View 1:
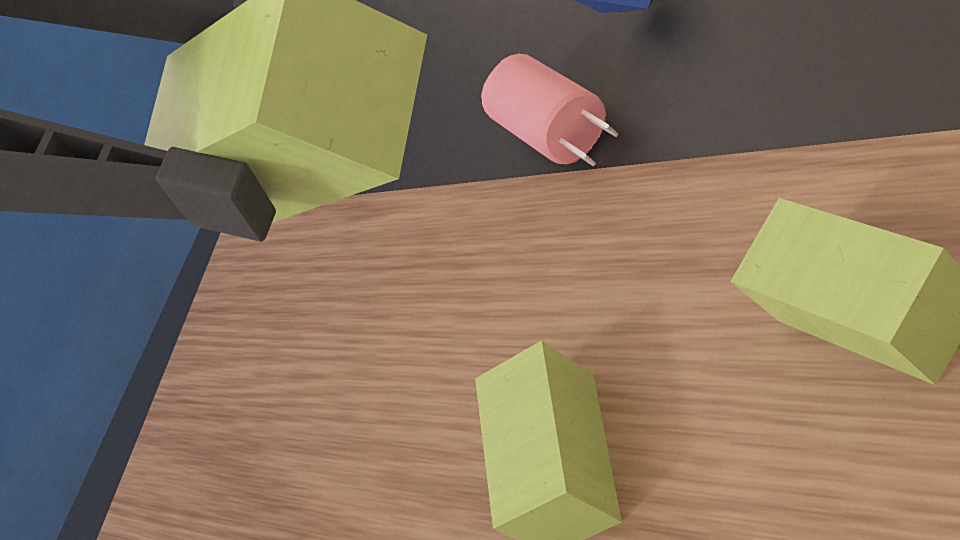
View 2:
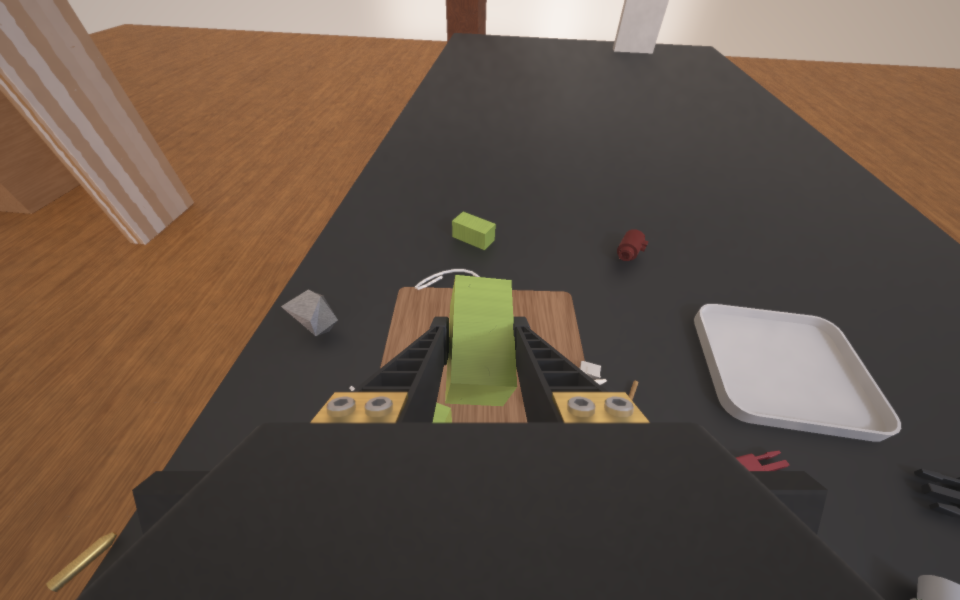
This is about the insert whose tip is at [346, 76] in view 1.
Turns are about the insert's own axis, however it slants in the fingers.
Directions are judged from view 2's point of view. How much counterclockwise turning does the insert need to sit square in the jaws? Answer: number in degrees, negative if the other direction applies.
9

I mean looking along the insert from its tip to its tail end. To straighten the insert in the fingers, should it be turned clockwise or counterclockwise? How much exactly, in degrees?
clockwise, 9 deg
